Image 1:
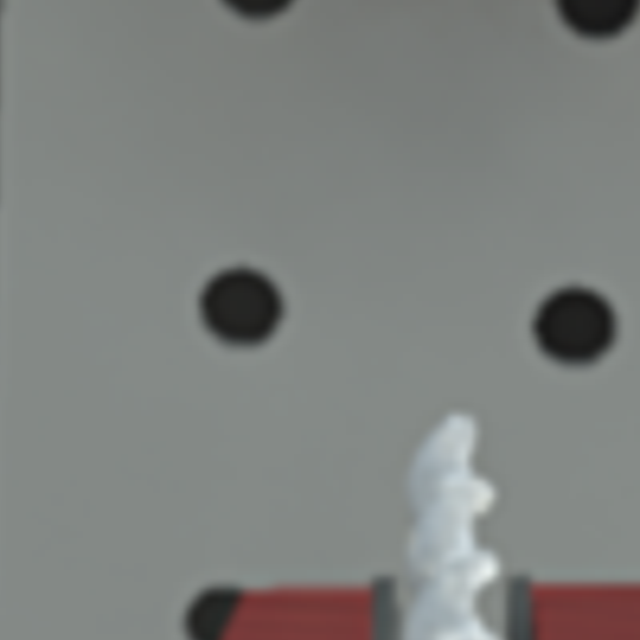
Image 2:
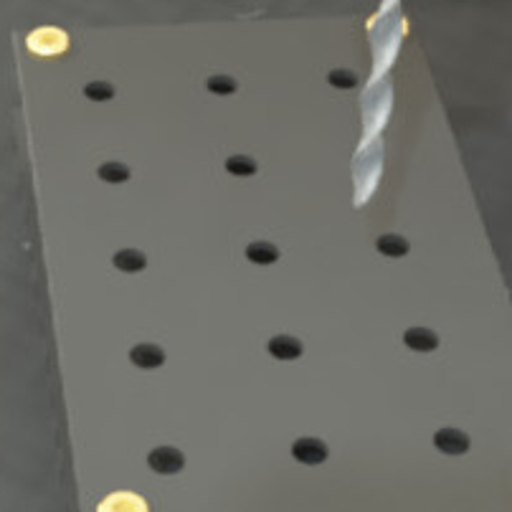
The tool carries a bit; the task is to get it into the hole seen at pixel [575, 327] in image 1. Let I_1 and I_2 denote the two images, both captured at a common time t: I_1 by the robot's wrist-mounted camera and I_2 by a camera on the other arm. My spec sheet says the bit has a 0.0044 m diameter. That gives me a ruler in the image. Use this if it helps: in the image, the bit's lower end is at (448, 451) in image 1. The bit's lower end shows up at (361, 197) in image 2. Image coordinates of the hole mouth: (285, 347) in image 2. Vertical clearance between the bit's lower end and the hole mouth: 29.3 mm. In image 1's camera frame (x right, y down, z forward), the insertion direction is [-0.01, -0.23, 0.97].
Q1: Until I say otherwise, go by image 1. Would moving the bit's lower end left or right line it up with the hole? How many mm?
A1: 8 mm right
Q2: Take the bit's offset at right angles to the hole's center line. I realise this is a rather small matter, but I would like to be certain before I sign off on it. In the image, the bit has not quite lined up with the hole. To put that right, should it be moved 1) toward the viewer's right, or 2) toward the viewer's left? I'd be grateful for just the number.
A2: 1
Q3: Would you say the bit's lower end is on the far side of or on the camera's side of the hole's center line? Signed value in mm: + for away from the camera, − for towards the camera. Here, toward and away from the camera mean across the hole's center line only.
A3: -2
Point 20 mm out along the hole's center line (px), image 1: (589, 425)
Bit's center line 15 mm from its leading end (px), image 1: (450, 544)
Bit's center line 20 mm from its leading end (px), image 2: (378, 82)
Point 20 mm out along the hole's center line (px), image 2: (297, 246)
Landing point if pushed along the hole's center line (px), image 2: (339, 349)
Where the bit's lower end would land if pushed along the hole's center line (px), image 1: (446, 304)
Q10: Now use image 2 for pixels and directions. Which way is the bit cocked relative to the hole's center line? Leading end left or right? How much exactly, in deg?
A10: 0 degrees
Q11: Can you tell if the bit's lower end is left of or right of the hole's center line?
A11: Right
